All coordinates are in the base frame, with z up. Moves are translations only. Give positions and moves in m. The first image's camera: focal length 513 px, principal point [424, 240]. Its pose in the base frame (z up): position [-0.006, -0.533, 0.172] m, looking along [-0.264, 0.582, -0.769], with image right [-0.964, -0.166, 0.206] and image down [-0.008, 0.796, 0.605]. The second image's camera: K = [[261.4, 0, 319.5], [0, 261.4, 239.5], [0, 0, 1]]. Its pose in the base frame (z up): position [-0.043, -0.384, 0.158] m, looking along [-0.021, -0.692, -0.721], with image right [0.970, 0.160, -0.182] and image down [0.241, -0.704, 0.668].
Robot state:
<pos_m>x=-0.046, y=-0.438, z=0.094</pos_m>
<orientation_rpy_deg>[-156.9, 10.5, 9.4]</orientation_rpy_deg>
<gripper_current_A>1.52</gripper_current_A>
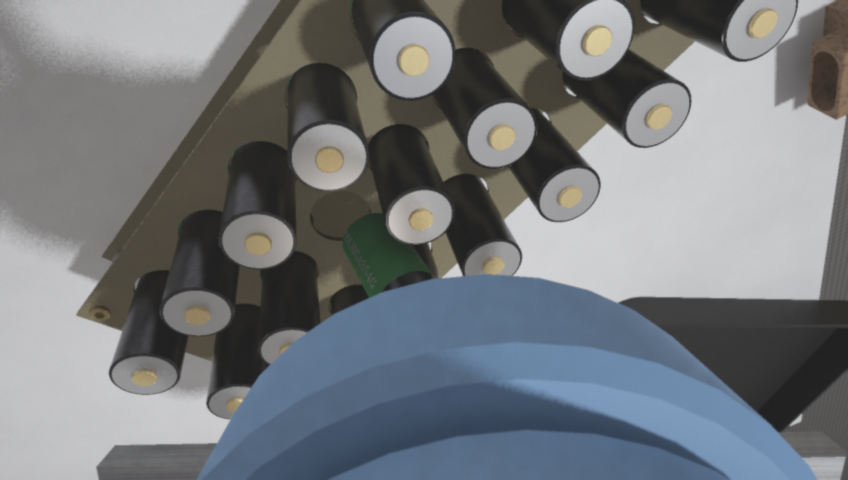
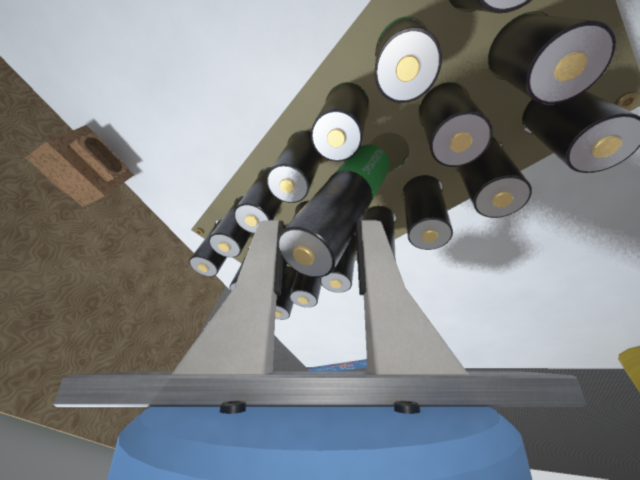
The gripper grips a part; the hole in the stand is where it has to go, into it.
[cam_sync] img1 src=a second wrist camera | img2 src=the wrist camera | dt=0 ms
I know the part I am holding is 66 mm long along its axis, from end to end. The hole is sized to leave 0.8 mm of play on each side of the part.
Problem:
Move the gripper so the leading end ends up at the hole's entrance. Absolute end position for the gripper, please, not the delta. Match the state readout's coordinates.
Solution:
x=-0.038, y=-0.436, z=0.081
